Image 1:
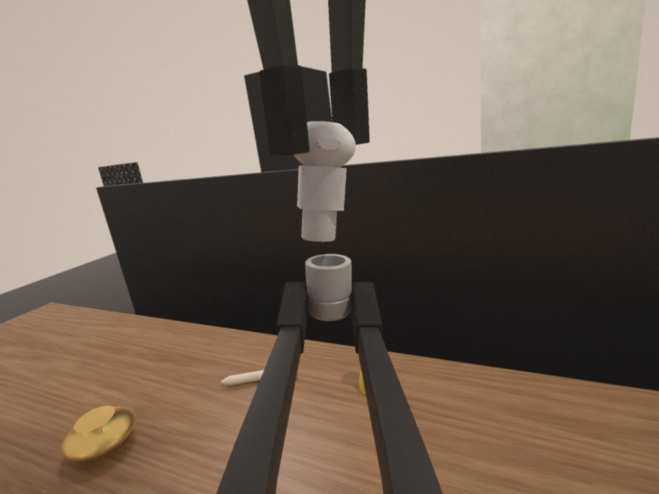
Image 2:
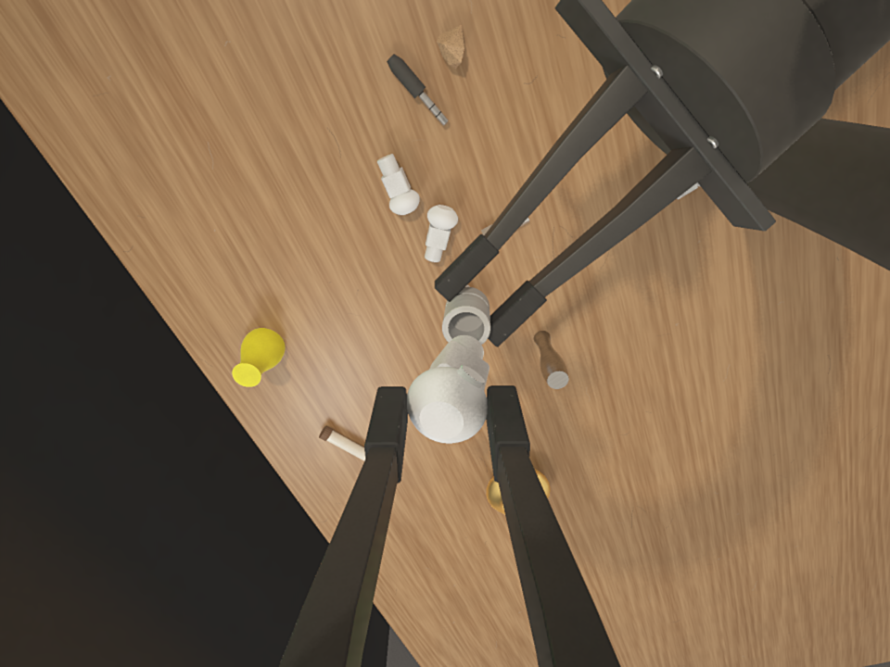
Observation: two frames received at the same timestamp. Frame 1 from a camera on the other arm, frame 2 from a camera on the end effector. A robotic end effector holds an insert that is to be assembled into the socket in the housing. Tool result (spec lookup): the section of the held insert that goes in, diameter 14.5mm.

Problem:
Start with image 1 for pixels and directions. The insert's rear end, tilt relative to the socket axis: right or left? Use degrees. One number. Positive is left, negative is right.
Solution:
-5.3
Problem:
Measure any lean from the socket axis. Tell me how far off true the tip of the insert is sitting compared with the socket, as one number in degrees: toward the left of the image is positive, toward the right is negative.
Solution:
5.3°
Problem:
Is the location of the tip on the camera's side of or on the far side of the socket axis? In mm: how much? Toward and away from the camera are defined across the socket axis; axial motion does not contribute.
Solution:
4 mm to the far side
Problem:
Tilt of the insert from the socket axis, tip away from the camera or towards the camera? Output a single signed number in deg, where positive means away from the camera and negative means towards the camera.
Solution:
-5.3
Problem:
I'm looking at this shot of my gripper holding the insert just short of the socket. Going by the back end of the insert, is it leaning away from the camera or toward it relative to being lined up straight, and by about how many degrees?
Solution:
Away from the camera, 5.3°
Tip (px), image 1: (318, 238)
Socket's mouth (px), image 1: (328, 260)
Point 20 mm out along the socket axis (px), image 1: (326, 214)
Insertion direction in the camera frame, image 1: [0.03, 0.96, 0.28]
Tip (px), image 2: (465, 350)
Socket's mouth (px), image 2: (466, 328)
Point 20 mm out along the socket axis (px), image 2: (464, 351)
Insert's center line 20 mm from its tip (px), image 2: (456, 376)
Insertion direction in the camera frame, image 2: [0.07, -0.43, 0.90]
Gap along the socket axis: 9 mm
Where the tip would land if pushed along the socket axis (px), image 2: (466, 341)
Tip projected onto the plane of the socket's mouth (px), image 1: (319, 258)
